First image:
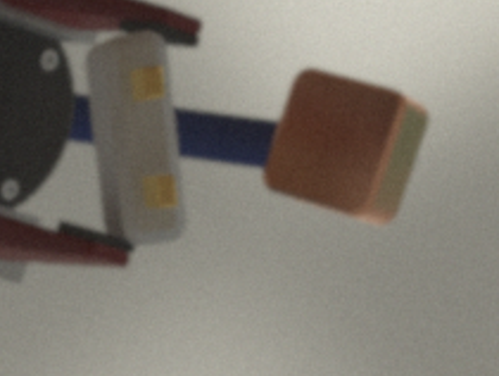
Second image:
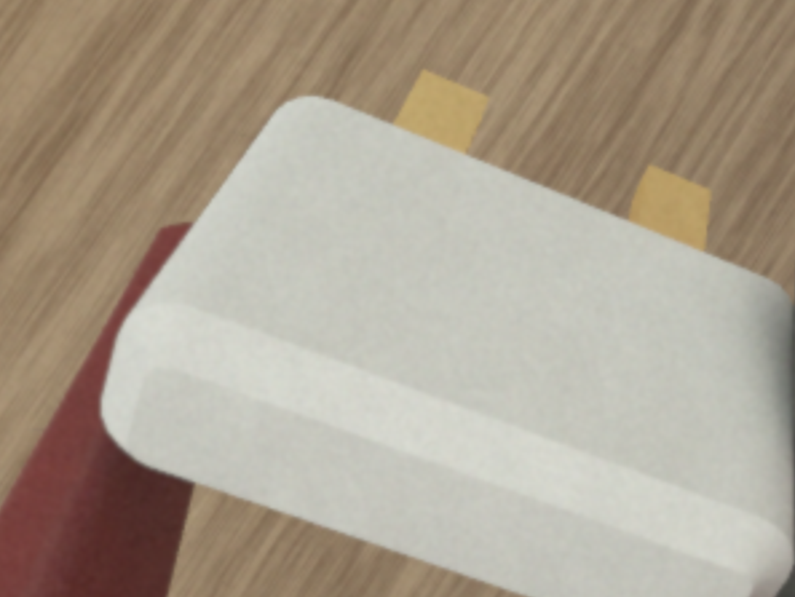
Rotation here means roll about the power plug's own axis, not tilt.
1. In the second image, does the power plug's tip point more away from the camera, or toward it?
away
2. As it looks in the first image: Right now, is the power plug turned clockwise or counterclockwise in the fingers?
counterclockwise
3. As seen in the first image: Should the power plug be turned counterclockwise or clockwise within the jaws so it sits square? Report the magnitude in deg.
23.9° clockwise
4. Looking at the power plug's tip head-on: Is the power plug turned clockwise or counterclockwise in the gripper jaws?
counterclockwise
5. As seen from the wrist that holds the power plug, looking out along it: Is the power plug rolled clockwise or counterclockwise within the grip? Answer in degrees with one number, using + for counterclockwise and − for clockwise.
-23.9
